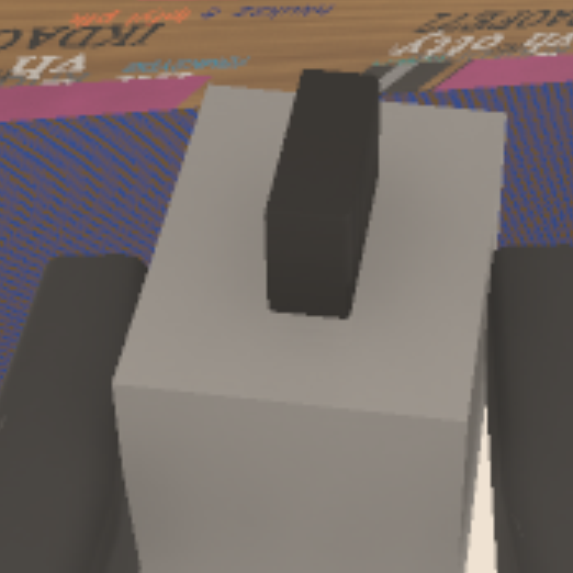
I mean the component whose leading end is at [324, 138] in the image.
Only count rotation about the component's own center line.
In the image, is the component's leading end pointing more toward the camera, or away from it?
Toward
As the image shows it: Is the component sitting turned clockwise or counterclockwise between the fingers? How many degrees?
Clockwise, 8 degrees
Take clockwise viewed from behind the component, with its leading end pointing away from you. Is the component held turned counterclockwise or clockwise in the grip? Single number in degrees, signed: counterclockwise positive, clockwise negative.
8
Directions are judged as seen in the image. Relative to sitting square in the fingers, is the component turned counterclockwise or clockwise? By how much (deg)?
Clockwise, 8 degrees
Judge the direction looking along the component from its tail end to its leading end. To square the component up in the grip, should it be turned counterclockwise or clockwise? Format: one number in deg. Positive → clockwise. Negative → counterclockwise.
8
